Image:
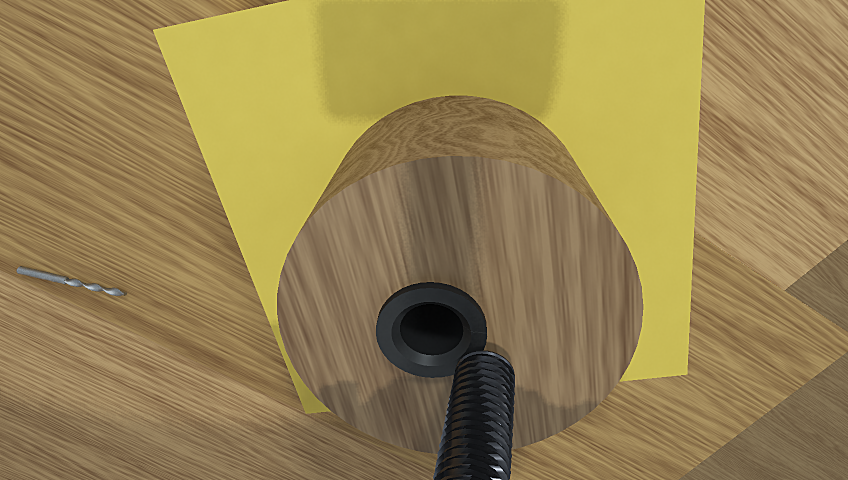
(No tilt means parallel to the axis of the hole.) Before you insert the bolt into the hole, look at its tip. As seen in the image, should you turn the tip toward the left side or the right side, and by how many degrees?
The left side, 7.6 degrees
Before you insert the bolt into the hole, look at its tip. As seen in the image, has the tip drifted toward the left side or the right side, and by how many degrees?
The right side, 7.6 degrees
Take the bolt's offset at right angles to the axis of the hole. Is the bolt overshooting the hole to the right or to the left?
right
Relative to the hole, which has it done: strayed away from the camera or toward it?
away
